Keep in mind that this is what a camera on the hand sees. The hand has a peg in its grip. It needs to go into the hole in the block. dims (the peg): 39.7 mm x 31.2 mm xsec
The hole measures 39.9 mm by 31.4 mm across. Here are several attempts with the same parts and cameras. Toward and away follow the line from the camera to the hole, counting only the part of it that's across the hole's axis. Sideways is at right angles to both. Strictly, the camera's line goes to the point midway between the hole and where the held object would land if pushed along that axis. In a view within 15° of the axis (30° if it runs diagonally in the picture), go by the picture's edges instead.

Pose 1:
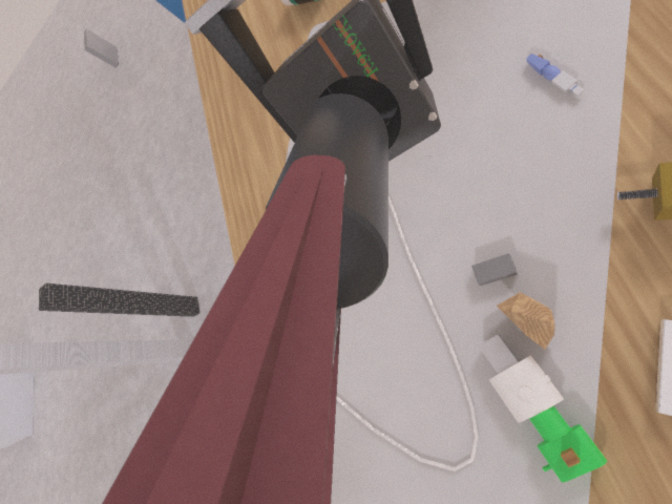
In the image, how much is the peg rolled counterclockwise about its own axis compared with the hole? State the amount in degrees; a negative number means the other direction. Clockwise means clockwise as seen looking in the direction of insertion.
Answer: -38

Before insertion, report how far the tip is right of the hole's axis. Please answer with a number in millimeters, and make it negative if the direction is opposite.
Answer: -5

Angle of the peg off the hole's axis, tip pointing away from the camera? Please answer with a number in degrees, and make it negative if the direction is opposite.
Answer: 0

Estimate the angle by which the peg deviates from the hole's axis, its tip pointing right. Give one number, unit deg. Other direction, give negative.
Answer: 0

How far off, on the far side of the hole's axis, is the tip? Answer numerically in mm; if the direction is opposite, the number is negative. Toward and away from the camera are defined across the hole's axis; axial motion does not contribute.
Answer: 3
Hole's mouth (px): (356, 122)
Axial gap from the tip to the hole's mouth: 17 mm

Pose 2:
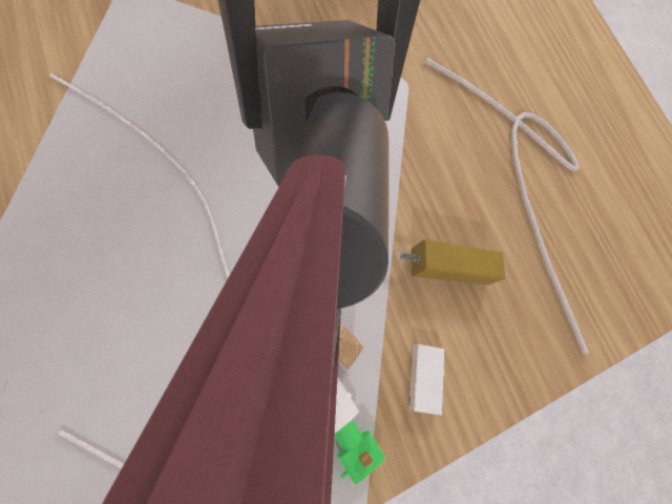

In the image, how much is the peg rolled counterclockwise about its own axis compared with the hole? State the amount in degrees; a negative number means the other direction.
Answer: -5

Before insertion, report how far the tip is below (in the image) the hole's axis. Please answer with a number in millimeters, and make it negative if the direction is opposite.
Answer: -1

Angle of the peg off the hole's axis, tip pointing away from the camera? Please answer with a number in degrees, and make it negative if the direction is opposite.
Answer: 21

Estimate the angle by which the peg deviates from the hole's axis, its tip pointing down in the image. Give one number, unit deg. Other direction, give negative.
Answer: -21

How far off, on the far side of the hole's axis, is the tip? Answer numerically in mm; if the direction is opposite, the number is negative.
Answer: -2
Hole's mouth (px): (330, 132)
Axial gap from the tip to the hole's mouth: 15 mm

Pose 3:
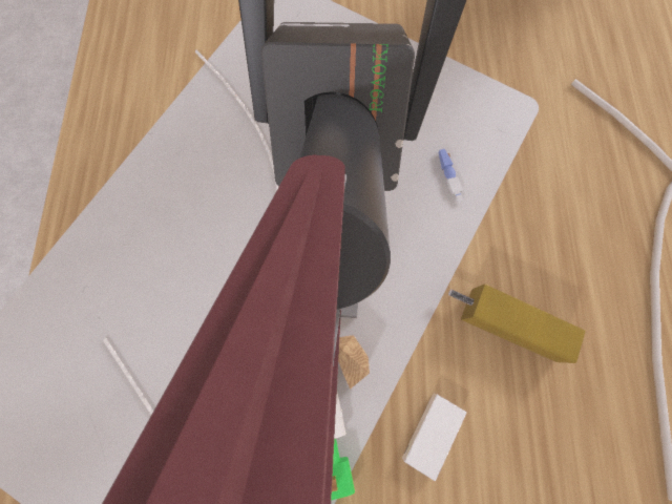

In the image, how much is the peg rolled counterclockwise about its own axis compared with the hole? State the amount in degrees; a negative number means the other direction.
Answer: -18

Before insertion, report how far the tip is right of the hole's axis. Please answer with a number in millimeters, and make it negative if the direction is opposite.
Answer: 0

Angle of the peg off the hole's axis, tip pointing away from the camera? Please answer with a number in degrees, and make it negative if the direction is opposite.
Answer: 1

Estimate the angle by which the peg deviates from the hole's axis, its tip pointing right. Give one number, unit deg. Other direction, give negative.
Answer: 1

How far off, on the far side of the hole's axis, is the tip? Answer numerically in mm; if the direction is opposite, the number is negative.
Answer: 0
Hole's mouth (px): (332, 140)
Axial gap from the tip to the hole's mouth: 2 mm

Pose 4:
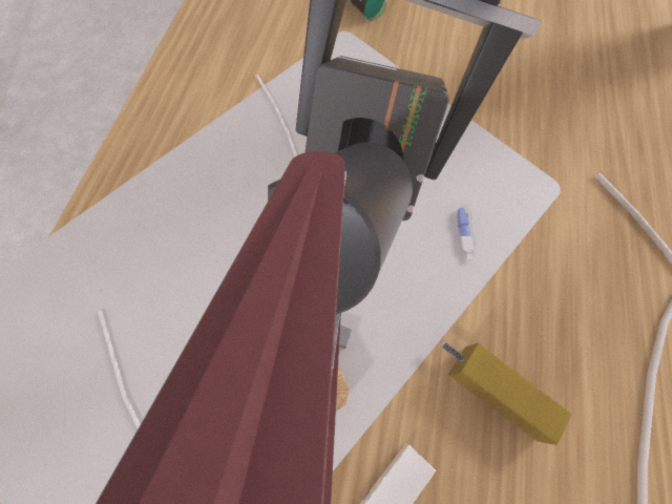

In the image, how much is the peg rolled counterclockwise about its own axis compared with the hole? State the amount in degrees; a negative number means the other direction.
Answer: 8

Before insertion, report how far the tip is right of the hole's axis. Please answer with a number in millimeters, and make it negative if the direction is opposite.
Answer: 7

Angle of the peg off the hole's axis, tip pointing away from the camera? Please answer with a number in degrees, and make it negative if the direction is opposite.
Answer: 7

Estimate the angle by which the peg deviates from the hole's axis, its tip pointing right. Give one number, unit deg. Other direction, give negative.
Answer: 8

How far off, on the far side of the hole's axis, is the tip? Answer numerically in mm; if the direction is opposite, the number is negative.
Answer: 6
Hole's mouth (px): (360, 161)
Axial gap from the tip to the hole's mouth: 12 mm
